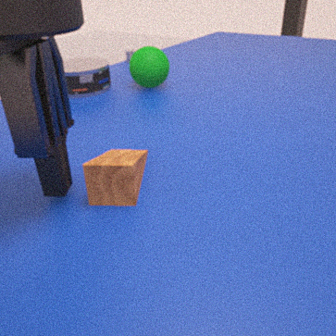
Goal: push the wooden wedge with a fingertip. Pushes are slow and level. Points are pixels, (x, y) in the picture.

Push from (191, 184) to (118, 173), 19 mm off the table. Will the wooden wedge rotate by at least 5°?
Yes.
